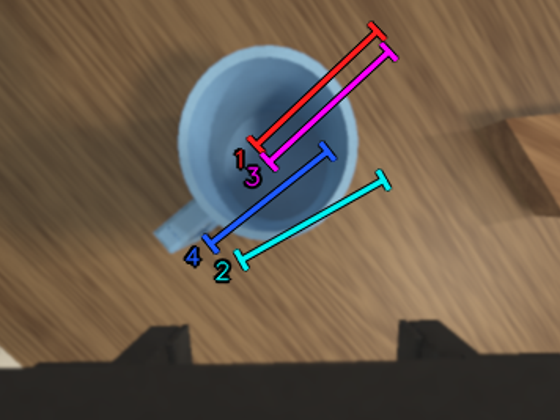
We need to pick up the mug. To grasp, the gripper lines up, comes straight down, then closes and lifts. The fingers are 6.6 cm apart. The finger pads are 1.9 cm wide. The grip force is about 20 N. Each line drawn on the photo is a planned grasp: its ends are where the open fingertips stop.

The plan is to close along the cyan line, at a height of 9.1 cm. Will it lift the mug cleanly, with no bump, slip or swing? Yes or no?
No
